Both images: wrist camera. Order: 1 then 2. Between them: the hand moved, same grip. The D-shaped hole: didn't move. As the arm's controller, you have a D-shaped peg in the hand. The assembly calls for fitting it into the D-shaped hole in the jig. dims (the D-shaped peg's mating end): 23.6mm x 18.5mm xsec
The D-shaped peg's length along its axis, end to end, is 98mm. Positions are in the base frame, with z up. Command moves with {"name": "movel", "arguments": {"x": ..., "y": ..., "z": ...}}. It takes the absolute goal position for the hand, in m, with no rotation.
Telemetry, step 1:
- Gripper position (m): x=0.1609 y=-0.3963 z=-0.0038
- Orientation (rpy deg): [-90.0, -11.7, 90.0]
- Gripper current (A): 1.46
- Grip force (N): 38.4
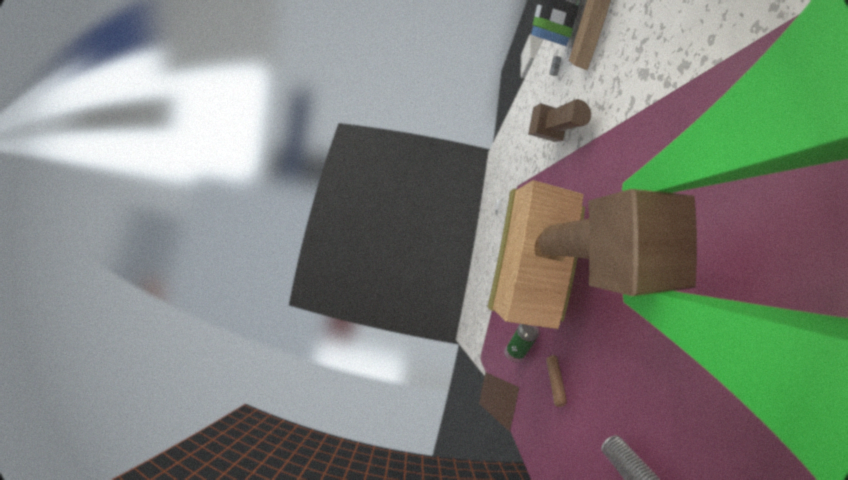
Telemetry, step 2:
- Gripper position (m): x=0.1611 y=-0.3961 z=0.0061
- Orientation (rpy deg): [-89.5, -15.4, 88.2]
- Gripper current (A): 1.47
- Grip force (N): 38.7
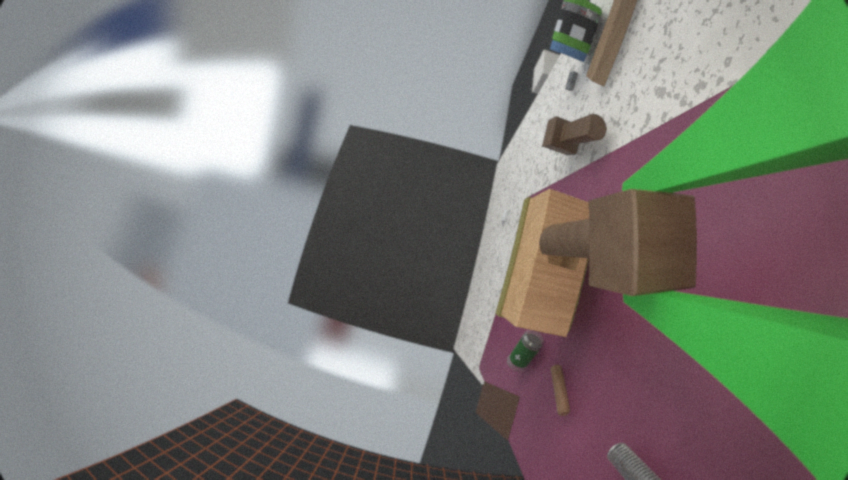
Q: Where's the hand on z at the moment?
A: 0.0061
